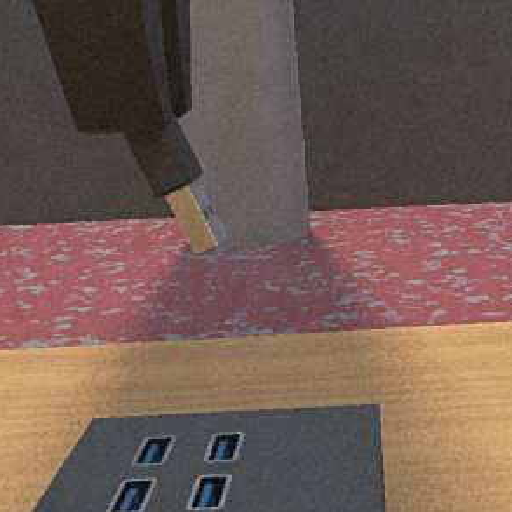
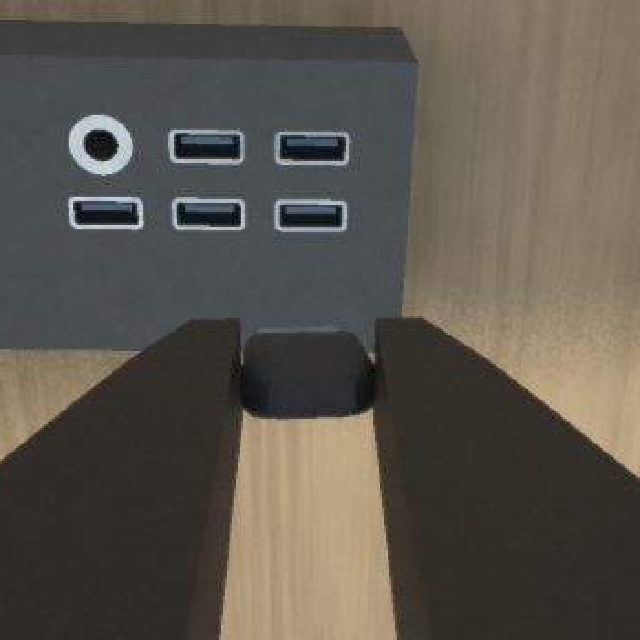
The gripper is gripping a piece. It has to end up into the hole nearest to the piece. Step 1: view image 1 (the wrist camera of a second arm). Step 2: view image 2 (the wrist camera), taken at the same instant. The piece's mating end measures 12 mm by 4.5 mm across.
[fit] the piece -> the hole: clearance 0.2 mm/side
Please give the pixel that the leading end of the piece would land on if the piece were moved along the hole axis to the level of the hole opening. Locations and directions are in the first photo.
(235, 450)

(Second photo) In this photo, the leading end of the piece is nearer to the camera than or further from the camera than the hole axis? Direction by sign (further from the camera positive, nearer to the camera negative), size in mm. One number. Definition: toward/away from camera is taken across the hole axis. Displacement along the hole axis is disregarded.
2.5

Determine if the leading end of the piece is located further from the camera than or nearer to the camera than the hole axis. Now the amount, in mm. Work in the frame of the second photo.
further, 2.5 mm

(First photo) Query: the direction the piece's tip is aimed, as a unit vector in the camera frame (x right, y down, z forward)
[0.41, 0.86, 0.30]

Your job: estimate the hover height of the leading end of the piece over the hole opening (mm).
41.4 mm

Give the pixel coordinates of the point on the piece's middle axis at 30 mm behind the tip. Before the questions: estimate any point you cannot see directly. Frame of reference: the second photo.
(309, 390)

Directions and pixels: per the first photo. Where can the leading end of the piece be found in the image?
(212, 245)

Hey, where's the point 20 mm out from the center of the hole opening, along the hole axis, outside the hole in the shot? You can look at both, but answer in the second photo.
(311, 262)

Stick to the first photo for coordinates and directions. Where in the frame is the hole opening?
(224, 446)

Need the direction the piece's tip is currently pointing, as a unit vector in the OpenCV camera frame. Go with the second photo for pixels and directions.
[-0.07, 0.00, 1.00]

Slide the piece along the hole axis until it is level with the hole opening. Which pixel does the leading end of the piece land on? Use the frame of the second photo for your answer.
(300, 227)

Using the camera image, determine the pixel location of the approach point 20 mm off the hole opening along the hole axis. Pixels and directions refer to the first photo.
(213, 352)

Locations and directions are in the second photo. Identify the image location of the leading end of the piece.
(299, 342)

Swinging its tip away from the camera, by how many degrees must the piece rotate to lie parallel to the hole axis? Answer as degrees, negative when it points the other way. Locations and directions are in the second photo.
-21.8

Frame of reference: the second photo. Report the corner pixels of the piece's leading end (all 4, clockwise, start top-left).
(259, 328), (338, 326), (338, 355), (259, 357)

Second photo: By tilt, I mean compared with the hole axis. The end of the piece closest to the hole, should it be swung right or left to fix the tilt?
It should be swung right.

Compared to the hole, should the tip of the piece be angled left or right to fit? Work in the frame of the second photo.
Right.

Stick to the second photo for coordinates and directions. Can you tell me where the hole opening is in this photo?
(311, 215)

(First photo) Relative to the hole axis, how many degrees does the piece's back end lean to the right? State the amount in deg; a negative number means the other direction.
-20.9

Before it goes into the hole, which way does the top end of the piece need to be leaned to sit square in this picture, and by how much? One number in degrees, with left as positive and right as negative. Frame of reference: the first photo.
-20.9°
